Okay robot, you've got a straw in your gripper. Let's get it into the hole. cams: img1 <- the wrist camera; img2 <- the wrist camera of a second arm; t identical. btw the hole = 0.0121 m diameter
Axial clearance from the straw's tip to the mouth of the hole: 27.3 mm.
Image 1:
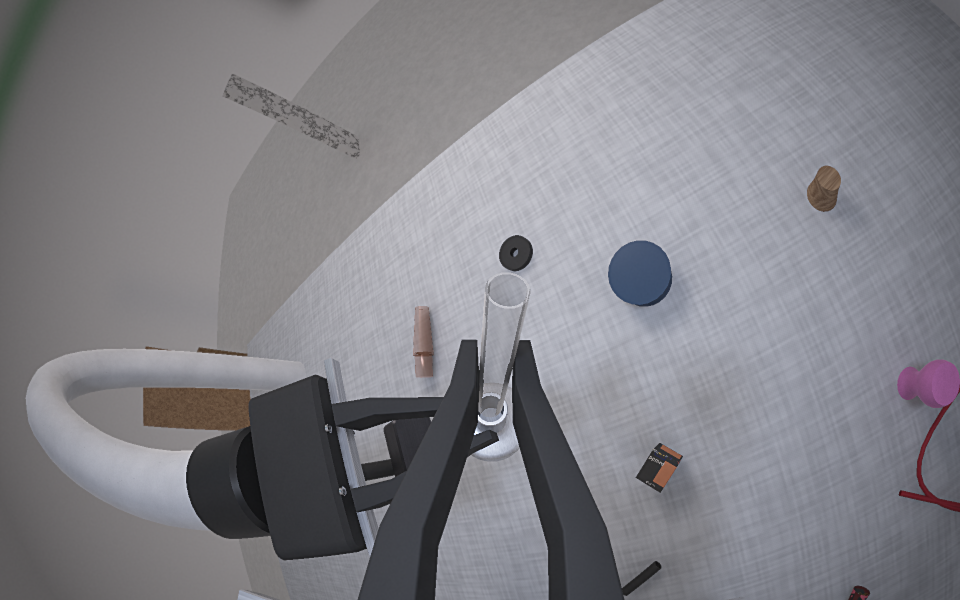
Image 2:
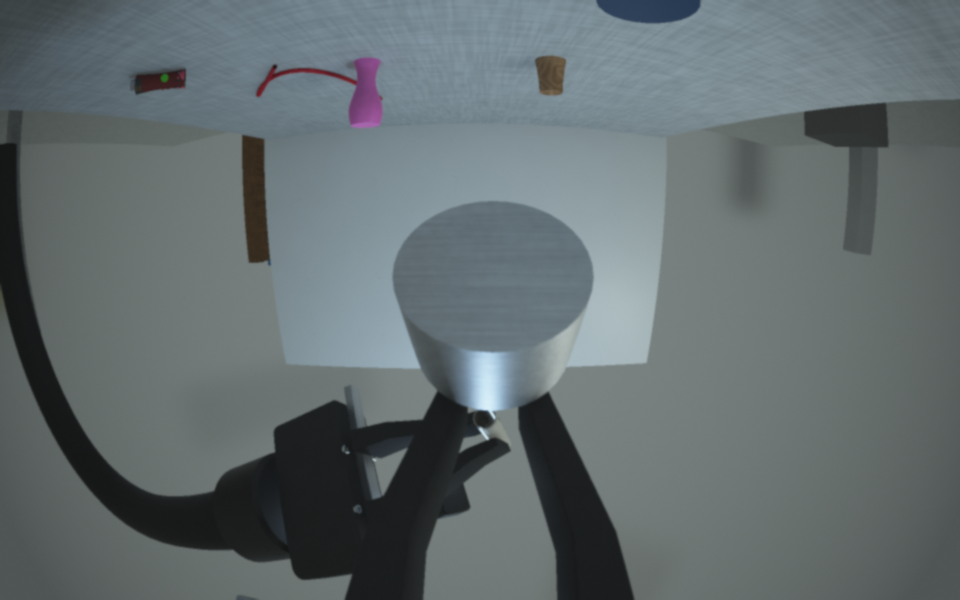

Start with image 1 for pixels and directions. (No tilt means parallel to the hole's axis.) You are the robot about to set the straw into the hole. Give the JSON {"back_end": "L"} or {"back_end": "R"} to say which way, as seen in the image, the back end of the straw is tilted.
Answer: {"back_end": "R"}

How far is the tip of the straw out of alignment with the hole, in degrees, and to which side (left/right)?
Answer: 4 degrees, left

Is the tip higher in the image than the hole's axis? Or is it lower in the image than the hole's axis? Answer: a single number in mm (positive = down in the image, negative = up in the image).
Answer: +3.6

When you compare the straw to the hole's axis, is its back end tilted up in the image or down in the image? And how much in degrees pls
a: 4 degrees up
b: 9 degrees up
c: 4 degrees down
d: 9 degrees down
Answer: b

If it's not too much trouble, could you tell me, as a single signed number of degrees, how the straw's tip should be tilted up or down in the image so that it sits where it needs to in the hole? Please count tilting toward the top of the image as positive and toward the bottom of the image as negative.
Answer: +9°
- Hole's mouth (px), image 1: [490, 408]
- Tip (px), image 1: [489, 405]
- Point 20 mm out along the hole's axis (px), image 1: [489, 399]
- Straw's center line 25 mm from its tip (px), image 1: [494, 378]
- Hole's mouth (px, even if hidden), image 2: [493, 389]
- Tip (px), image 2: [484, 418]
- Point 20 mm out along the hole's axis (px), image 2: [493, 409]
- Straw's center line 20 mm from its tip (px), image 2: [491, 427]
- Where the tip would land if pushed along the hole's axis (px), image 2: [483, 391]
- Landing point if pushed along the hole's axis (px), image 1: [490, 416]

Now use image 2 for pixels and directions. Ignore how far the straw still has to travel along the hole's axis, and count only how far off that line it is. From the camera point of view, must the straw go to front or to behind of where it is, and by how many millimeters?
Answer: To behind, 0.9 mm

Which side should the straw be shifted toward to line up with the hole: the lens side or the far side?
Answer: the far side
